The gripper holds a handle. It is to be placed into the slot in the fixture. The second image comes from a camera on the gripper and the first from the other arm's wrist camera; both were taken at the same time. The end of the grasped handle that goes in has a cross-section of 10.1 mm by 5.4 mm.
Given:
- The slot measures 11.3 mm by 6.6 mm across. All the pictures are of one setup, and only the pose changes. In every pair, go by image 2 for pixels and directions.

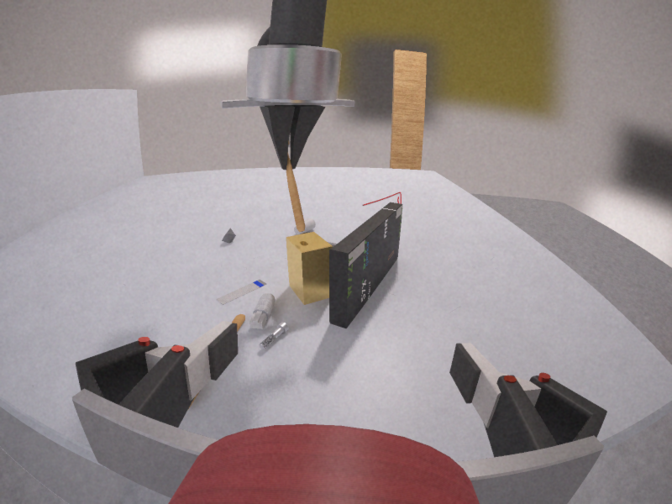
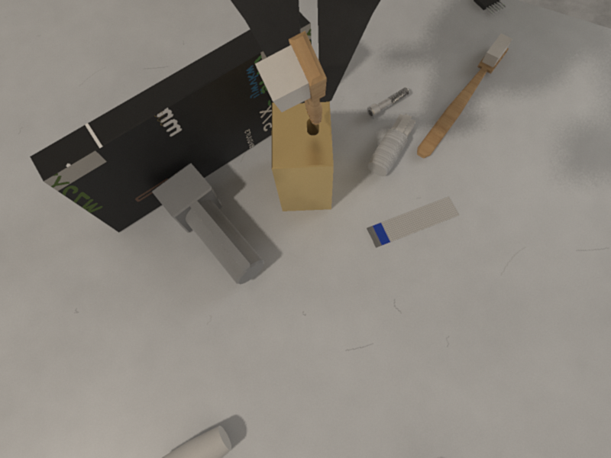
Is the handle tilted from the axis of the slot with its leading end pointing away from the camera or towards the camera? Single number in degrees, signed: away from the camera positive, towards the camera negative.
30
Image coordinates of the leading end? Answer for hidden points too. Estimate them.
(314, 115)
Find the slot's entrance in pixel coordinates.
(312, 126)

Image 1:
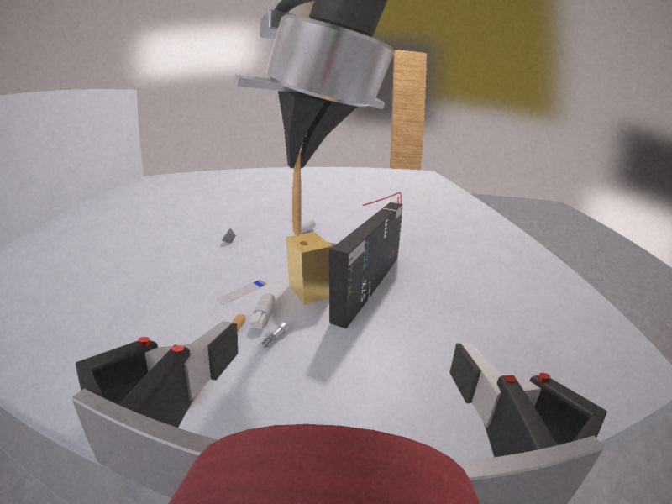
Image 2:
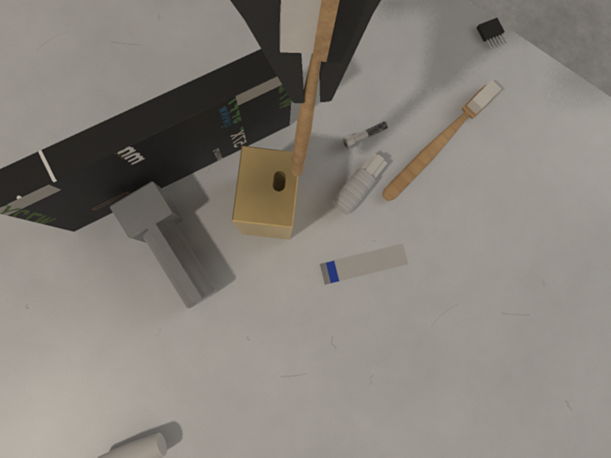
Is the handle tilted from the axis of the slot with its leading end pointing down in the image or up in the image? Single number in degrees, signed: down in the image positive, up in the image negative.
7
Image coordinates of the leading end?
(296, 170)
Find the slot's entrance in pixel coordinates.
(279, 181)
